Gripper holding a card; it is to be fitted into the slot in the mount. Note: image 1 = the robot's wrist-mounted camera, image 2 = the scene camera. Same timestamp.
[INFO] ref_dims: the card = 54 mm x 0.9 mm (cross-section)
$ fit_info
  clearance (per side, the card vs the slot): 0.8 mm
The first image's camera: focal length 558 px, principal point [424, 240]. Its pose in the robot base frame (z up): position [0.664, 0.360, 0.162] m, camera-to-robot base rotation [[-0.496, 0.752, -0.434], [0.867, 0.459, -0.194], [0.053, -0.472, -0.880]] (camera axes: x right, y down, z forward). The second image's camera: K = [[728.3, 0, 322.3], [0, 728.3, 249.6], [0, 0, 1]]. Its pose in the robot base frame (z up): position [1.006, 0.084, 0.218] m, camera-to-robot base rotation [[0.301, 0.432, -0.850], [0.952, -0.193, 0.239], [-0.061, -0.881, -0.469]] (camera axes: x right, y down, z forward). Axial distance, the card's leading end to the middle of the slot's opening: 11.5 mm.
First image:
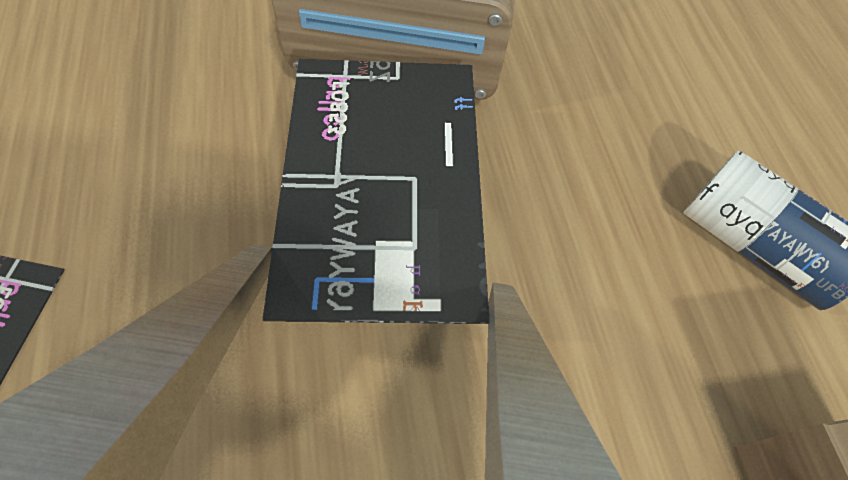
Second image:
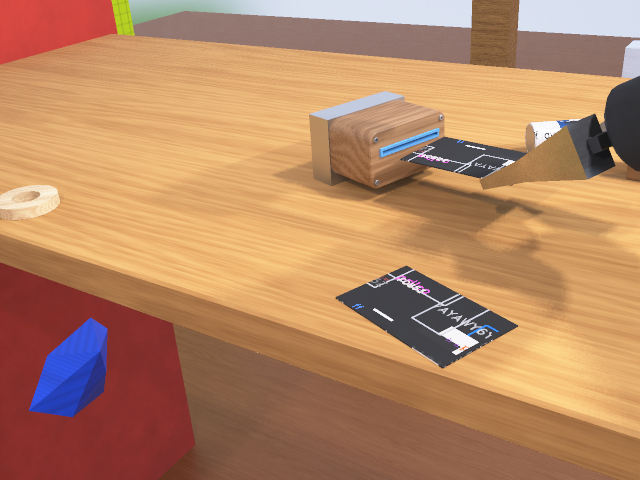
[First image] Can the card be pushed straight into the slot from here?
No. Tilt the card's tail end 9° left and 2° to the far side, pivoting on its tip. Shift the card 0.7 mm left and 1.2 mm to the near side. Then push it straight in.
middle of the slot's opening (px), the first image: [391, 33]
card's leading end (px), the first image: [386, 62]
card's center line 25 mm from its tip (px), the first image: [384, 124]
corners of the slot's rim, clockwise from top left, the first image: [305, 17], [477, 43], [476, 49], [306, 23]
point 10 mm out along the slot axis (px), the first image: [385, 55]
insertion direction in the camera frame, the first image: [0.15, -0.87, 0.47]
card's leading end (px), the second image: [422, 147]
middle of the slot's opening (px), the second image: [411, 142]
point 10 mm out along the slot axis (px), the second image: [420, 145]
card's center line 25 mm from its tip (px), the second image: [452, 154]
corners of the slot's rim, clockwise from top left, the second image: [382, 151], [437, 131], [437, 134], [382, 154]
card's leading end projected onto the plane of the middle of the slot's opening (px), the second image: [411, 144]
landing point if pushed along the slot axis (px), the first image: [392, 36]
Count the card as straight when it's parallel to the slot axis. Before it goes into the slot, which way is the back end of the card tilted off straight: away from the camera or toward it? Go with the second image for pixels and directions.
The back end is tilted 8° away from the camera.
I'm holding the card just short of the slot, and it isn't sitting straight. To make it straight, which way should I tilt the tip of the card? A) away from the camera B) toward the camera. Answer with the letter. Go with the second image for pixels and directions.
A
